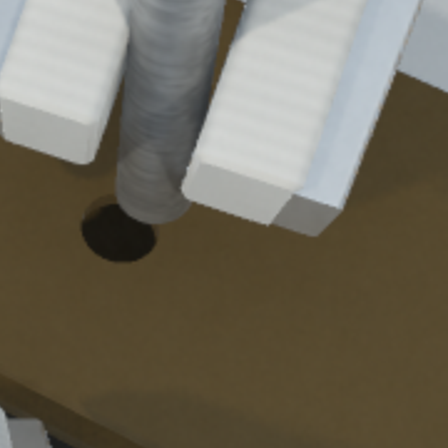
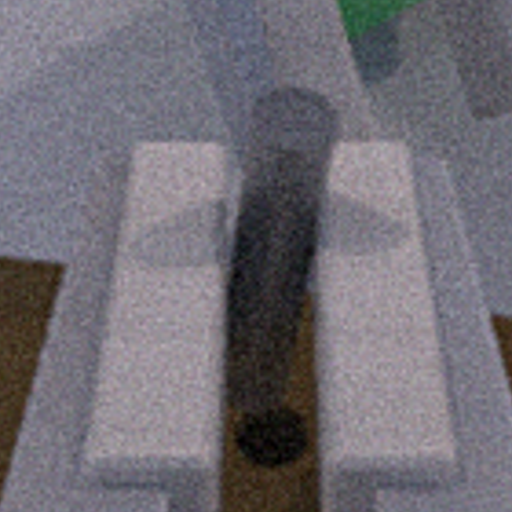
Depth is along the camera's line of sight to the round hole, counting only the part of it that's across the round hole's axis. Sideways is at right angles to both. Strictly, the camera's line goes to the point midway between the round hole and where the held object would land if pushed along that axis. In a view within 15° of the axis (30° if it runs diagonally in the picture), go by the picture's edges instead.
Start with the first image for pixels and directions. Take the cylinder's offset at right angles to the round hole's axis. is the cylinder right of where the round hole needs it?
yes
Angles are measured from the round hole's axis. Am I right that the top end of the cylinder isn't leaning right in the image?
Yes
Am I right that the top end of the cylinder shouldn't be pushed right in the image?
No
